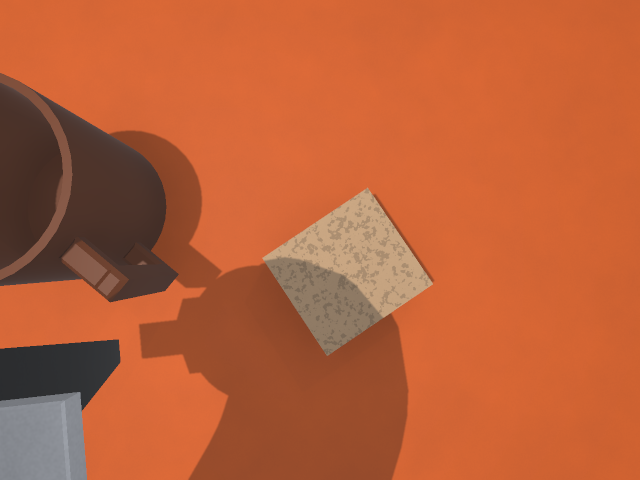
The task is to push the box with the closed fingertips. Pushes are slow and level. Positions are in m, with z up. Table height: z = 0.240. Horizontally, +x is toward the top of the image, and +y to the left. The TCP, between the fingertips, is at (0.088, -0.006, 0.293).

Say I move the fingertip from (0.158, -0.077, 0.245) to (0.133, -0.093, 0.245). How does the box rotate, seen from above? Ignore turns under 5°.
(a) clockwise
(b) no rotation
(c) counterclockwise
c
